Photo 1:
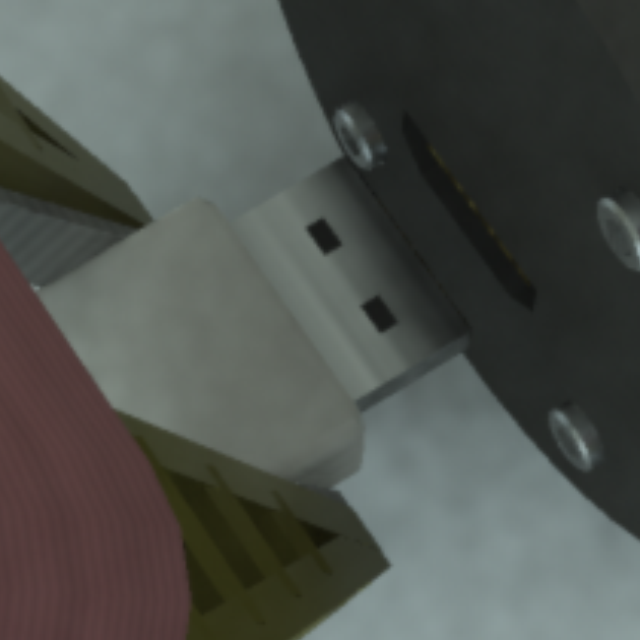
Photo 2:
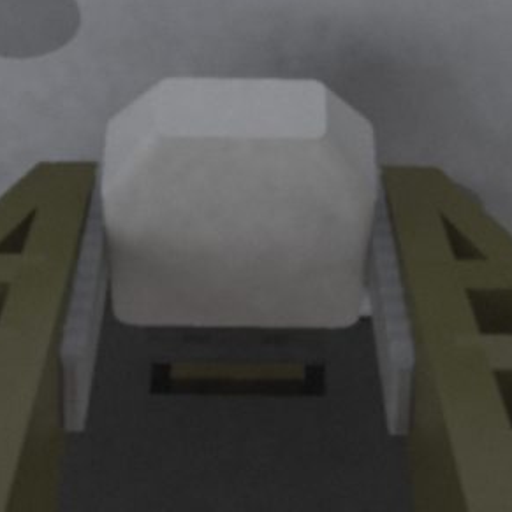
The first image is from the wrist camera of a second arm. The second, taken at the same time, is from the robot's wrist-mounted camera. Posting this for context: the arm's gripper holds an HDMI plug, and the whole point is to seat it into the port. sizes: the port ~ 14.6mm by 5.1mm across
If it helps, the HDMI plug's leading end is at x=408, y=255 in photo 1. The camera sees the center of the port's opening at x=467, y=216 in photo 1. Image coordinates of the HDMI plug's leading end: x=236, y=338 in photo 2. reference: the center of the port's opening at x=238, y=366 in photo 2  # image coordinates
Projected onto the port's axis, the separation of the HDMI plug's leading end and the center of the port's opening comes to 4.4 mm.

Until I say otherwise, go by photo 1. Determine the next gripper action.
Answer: It's lined up and straight, so slide it straight in.
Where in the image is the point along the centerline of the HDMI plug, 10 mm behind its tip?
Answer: x=272, y=337
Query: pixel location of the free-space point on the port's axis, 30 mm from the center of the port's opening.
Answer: x=54, y=462
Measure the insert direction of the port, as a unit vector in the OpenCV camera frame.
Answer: [0.85, -0.52, 0.12]
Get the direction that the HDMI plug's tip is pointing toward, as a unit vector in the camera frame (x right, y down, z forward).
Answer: [0.85, -0.52, 0.12]
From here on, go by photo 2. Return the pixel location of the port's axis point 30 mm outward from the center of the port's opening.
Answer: x=242, y=162
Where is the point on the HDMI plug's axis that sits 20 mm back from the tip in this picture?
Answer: x=238, y=204
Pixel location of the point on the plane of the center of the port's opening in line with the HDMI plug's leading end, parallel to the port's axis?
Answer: x=235, y=364
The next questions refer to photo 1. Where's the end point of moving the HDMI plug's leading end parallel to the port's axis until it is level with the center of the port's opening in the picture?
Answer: x=468, y=220
